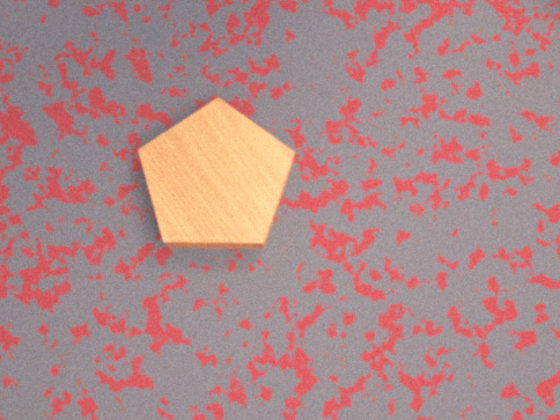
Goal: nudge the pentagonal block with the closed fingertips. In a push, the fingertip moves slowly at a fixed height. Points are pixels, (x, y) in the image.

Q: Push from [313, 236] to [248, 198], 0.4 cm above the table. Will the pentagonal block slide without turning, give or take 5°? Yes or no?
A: Yes
